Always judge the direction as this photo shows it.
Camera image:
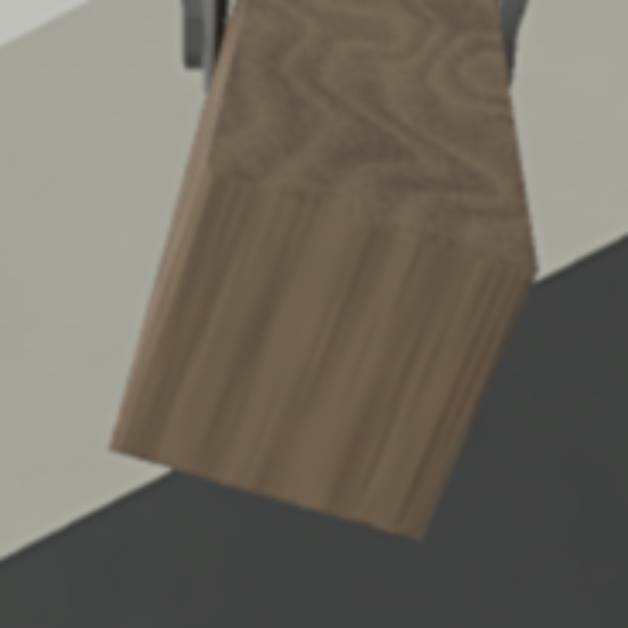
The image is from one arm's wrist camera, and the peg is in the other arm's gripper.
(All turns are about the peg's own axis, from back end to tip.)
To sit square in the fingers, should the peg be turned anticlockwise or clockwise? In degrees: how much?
16° anticlockwise

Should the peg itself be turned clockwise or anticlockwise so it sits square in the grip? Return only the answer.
anticlockwise
